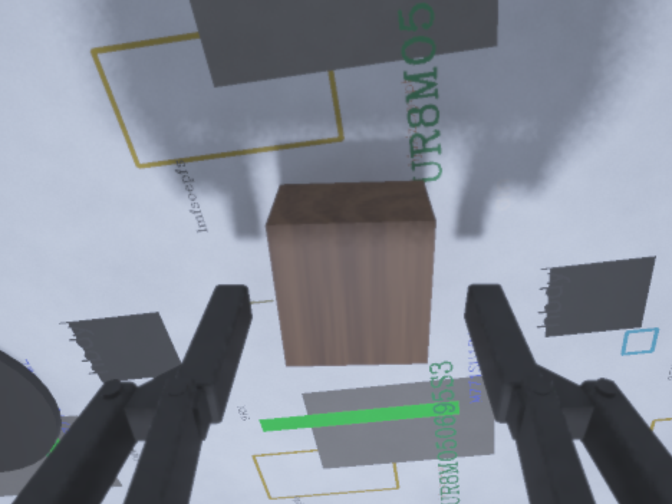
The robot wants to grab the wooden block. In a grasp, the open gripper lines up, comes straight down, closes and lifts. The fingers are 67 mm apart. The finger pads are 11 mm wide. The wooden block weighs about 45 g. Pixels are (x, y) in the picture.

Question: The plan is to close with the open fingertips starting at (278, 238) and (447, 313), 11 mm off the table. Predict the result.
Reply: A finger hits the wooden block on the way in.
